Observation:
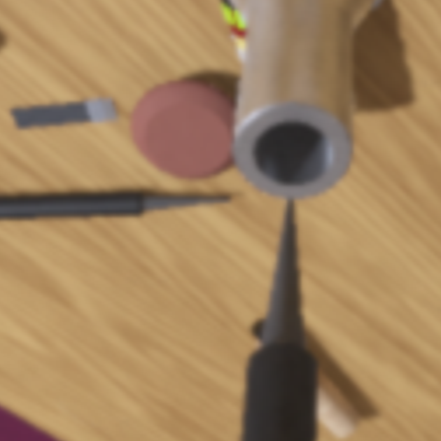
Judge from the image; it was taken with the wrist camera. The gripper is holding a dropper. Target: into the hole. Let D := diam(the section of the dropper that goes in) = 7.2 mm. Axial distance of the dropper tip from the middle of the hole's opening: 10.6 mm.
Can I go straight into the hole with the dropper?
Yes. It's lined up and straight, so guide it straight in.
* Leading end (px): [290, 201]
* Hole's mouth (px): [292, 154]
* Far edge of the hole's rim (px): [290, 185]
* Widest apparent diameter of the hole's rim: 80 px
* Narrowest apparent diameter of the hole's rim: 65 px
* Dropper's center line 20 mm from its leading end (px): [286, 285]
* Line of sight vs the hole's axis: 38 degrees
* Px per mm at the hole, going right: 5.7
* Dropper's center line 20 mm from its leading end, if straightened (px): [285, 285]
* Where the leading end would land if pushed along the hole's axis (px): [292, 162]
